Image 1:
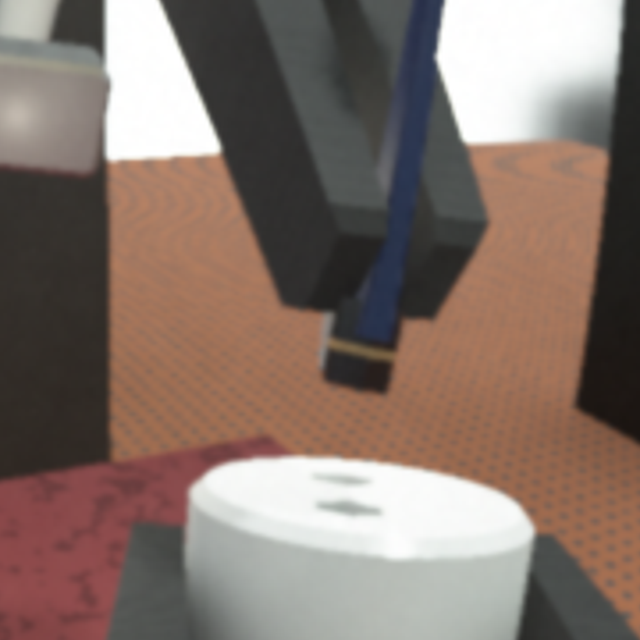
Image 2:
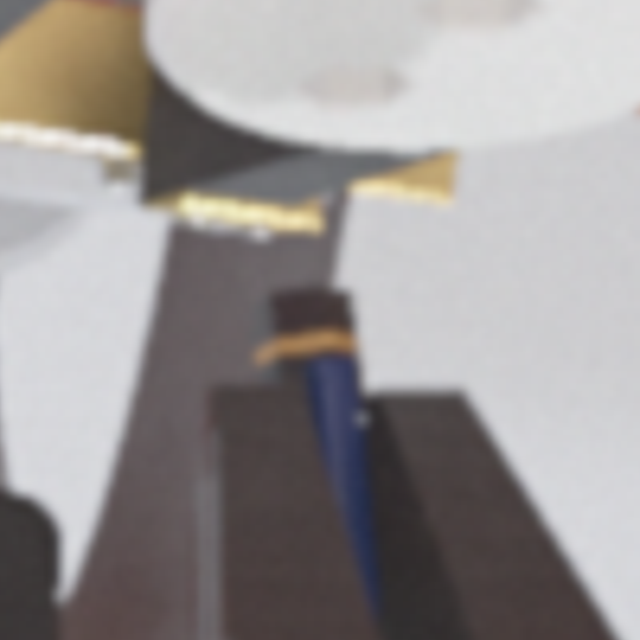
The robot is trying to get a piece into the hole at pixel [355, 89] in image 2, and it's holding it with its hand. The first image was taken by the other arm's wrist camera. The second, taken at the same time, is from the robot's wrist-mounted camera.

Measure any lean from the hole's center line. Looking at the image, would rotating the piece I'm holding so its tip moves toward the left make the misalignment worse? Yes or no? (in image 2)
Yes
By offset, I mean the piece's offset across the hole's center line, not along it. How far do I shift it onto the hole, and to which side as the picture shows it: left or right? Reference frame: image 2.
3.8 mm to the right
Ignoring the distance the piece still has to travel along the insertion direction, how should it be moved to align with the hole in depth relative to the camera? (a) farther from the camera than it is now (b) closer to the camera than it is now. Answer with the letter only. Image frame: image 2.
b
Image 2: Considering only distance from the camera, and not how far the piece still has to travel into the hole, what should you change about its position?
Move it closer to the camera
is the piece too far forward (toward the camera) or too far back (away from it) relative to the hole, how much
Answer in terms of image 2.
too far back, 3.6 mm
